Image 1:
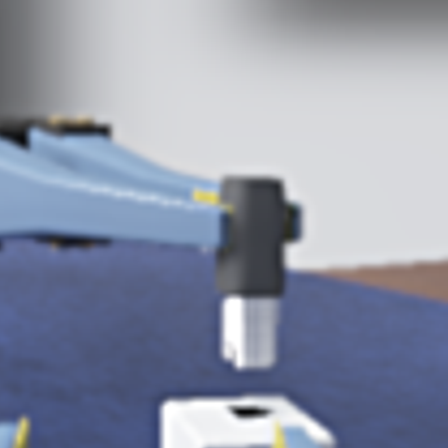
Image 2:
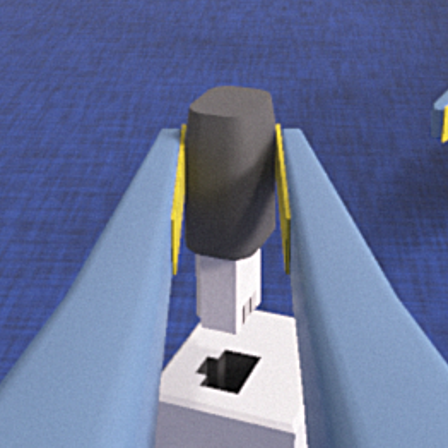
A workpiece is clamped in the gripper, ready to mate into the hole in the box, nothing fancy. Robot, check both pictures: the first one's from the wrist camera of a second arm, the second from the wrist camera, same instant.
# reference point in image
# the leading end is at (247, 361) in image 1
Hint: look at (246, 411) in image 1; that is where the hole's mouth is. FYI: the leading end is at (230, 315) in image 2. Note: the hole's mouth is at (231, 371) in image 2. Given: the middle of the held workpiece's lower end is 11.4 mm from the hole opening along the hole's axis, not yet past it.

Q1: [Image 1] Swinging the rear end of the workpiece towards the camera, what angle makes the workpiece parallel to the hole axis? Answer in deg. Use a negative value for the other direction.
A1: 0
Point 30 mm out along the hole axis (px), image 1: (250, 276)
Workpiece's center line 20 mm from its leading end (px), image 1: (250, 270)
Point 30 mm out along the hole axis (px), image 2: (230, 218)
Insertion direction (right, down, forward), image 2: [0.00, 0.96, 0.28]
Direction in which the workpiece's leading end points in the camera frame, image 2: [0.00, 0.96, 0.27]
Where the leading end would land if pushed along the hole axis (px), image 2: (230, 371)
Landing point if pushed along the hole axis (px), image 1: (246, 411)
